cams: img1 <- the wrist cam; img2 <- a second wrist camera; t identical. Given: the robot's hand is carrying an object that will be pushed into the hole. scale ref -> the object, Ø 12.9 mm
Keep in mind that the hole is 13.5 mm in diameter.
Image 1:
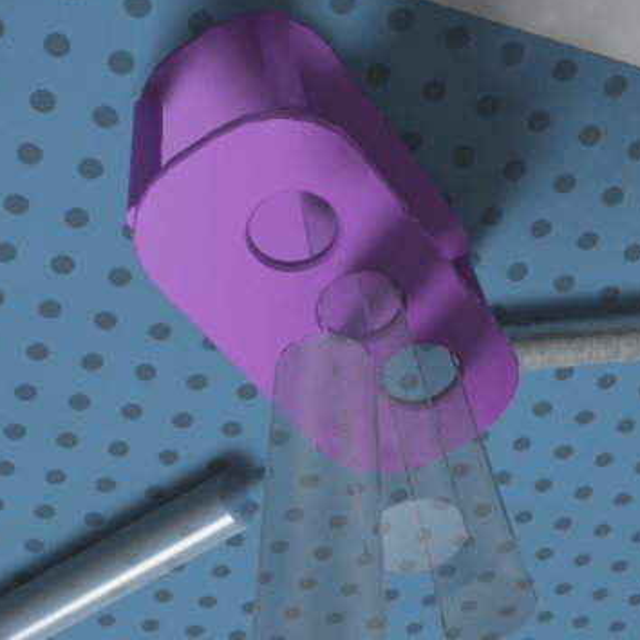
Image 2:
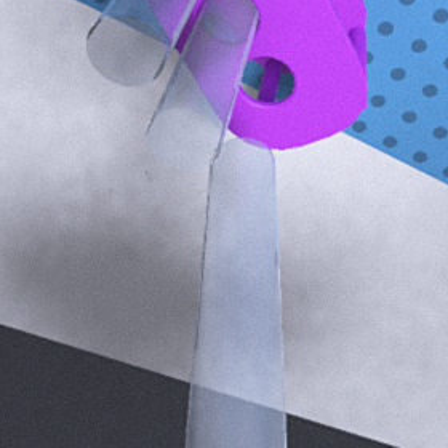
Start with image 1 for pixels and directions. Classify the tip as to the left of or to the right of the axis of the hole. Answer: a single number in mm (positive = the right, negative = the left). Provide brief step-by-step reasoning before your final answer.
Tip at [325, 368], hole at [294, 231]
Gap along the axis ≈ 30.9 mm
Pushed straight in, it lands at [301, 235]
Its miss has a component of 6.3 px to the right
Scale that way ≈ 6.69 px/mm
Offset = 6.3 / 6.69 = 0.9 mm
Answer: 0.9
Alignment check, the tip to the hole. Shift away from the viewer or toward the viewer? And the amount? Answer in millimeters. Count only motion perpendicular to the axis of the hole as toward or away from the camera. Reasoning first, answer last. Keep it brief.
Image 1: tip at [325, 368], hole at [294, 231]
Image 2: tip at [242, 160], hole at [265, 83]
Let g be the gap along the axis, d the offset away from image 1's camera, and s the offset to the right in image 1
s ≈ 0.9 mm
In image 1 it looks 17.7 mm out along the axis: 0.55 g + 0.83 d = 17.7
In image 2 it looks 15.9 mm out along the axis: 0.53 g - 0.83 d + 0.17 s = 15.9
Solving: g = 31.0 mm, d = 0.8 mm
Answer: Toward, 0.8 mm
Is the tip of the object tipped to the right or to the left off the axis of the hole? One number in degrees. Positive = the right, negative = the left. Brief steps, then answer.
Tip at [325, 368]
30 mm back along its center line: [321, 557]
If it were straight, that would be at [359, 557]
The difference has a component of 38.1 px to the left
At about 9.75 px/mm, that's 38.1 / 9.75 = 3.9 mm
Its tail end leans asin(3.9 / 30) = 7° that way, so its tip points to the right
Answer: 7
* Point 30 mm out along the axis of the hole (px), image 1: [316, 360]
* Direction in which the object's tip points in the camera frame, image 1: [0.00, -0.52, 0.85]
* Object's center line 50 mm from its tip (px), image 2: [237, 396]
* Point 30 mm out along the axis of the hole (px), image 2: [248, 161]
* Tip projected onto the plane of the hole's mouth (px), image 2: [261, 79]
